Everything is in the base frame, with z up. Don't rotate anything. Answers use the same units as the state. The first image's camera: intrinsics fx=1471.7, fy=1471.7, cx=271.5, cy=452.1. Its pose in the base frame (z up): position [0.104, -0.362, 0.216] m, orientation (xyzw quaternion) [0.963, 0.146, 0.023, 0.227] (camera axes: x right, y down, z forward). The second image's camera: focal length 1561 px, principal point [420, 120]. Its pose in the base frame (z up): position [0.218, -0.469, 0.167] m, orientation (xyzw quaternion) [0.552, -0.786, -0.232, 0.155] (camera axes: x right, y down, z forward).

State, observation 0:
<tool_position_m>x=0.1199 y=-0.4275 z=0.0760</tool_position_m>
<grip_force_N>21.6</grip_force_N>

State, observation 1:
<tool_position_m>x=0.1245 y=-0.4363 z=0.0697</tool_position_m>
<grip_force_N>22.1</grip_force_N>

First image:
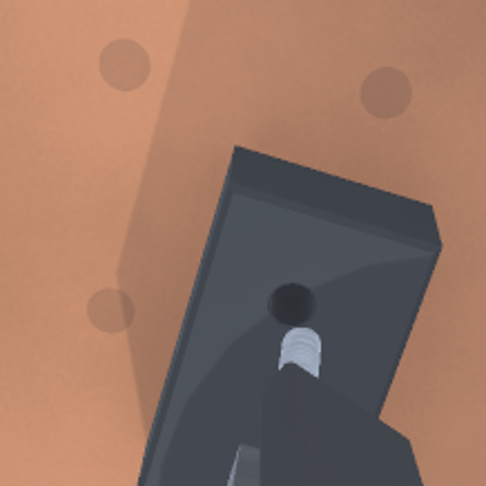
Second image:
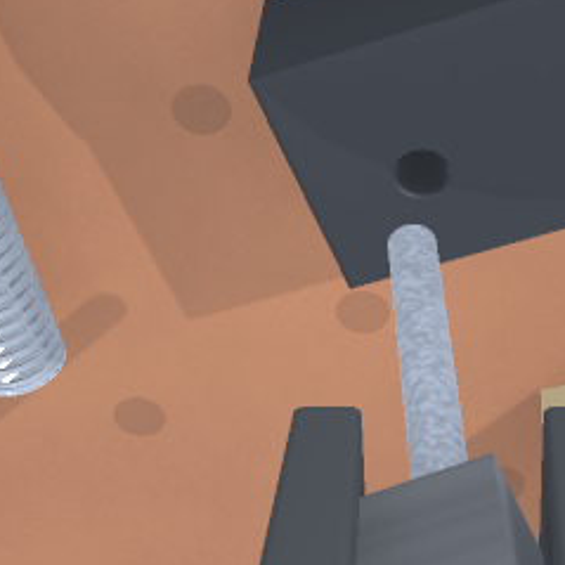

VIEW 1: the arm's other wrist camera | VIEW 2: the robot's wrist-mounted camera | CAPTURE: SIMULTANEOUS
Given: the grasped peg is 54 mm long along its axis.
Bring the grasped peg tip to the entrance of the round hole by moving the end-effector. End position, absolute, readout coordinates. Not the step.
x=0.1231 y=-0.4367 z=0.0550
